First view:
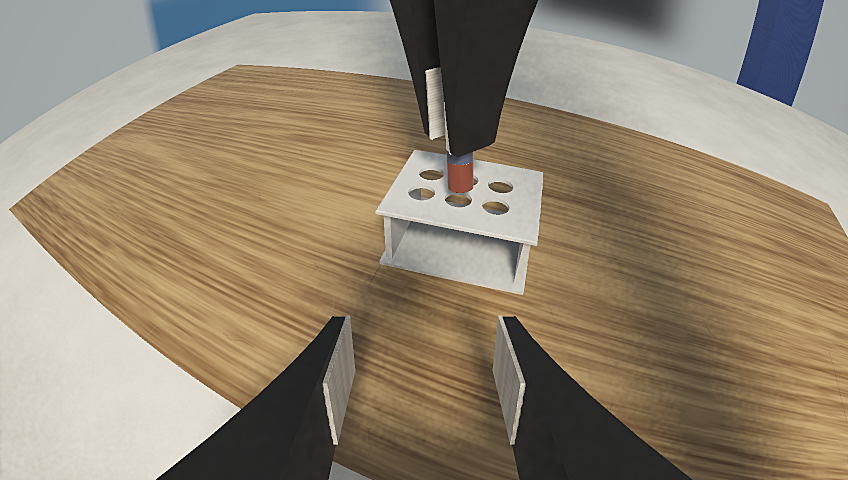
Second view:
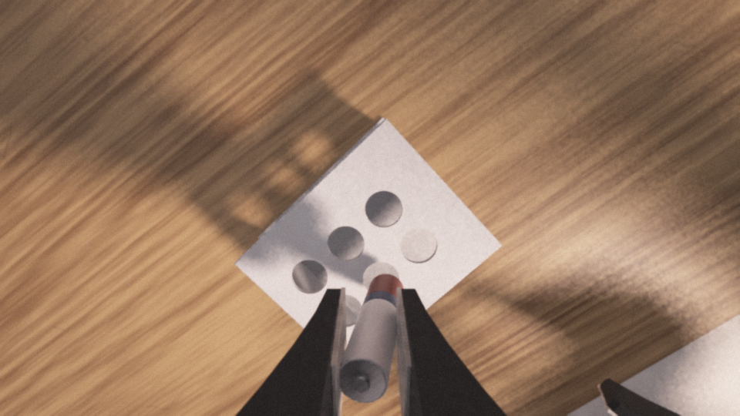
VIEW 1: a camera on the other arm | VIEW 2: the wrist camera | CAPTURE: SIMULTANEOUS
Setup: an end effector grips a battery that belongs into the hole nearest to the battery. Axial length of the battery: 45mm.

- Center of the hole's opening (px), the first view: (458, 199)
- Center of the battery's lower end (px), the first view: (460, 187)
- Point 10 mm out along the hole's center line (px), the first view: (460, 179)
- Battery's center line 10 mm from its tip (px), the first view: (460, 165)
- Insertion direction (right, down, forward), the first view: [-0.02, 0.75, 0.66]
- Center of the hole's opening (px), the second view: (381, 279)
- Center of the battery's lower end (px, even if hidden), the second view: (386, 289)
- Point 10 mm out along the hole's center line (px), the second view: (381, 292)
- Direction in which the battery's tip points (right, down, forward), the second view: [0.15, -0.23, 0.96]
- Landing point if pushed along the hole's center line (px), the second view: (385, 280)
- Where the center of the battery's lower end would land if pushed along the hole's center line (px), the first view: (459, 201)

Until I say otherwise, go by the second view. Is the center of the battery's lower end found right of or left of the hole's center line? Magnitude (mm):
Right, 1.5 mm

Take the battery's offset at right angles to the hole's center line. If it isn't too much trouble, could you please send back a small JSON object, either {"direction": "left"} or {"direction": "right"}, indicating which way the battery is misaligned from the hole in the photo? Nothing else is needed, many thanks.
{"direction": "right"}

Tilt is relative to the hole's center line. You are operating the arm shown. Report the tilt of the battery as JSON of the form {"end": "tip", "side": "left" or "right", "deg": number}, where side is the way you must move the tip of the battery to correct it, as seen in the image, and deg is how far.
{"end": "tip", "side": "left", "deg": 9}

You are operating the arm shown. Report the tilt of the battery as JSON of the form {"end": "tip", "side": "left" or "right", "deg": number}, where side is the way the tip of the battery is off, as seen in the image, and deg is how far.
{"end": "tip", "side": "right", "deg": 9}

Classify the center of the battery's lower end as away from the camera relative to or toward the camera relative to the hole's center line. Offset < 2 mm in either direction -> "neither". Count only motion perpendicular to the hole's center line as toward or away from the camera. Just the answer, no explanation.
neither

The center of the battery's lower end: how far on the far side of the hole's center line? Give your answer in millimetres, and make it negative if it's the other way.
0.6
